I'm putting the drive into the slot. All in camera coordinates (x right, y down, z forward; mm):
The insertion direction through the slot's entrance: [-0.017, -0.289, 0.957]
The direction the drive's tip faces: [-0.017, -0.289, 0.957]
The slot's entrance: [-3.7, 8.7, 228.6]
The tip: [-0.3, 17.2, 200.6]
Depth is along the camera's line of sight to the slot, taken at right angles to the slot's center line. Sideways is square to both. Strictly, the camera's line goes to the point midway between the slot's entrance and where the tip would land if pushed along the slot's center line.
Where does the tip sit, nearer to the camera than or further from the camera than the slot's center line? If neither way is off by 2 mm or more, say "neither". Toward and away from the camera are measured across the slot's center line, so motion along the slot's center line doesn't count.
neither
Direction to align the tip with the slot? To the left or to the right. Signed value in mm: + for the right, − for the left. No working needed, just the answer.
-3
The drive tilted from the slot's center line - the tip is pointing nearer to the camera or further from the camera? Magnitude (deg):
0°
